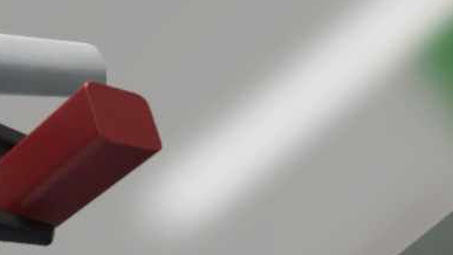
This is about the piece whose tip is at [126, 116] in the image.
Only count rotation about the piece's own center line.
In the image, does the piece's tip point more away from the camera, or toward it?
toward
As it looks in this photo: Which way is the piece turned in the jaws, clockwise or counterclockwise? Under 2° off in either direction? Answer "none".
counterclockwise
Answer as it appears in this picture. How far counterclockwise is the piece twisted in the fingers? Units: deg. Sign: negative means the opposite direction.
+26.8
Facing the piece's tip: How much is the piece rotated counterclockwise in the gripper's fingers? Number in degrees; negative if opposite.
+26.8
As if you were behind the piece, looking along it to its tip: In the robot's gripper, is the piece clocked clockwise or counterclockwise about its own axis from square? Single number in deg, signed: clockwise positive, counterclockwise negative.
+26.8
